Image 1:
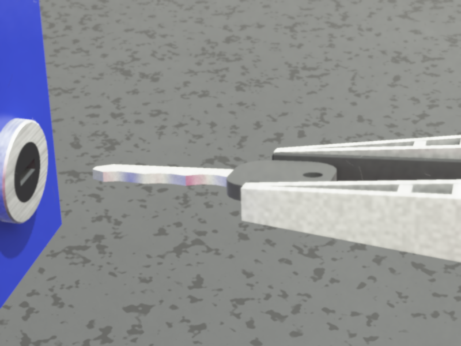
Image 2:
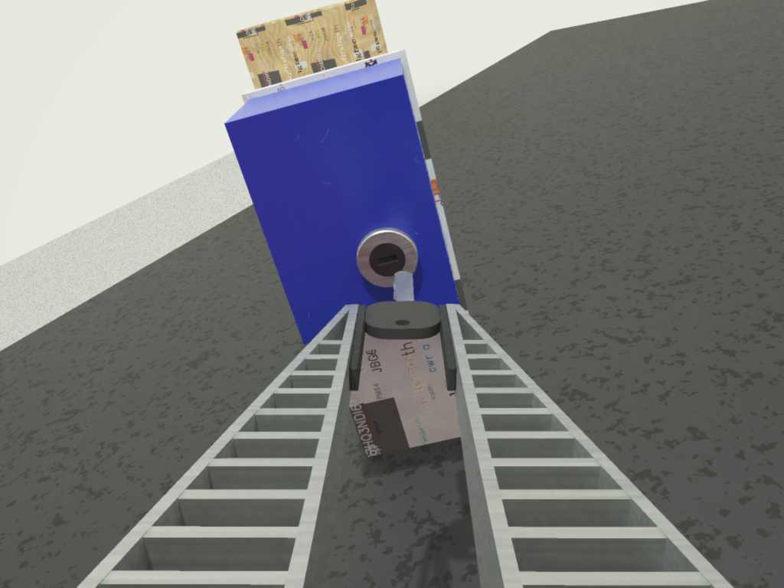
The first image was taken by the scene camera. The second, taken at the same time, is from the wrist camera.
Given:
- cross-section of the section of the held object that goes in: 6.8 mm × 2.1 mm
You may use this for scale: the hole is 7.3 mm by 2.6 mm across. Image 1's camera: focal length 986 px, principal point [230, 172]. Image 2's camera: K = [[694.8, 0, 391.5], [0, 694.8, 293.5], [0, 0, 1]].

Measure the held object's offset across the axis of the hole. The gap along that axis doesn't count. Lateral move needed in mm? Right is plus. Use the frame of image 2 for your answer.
-5 mm

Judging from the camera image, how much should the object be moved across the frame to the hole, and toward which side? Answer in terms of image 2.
5 mm toward the left

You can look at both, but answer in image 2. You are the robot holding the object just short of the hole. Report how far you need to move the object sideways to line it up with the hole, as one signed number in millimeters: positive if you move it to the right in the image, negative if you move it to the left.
-5 mm

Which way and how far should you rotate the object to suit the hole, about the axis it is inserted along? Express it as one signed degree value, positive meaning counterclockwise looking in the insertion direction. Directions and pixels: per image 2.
+14°

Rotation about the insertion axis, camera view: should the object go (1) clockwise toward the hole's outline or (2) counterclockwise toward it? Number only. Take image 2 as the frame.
2

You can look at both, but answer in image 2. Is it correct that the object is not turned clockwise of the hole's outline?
No

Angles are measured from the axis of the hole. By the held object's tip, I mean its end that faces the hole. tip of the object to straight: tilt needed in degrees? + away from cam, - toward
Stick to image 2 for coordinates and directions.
-5°

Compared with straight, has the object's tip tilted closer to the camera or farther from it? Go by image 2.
Farther from the camera.

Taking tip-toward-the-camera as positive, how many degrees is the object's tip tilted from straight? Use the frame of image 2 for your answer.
-5 degrees
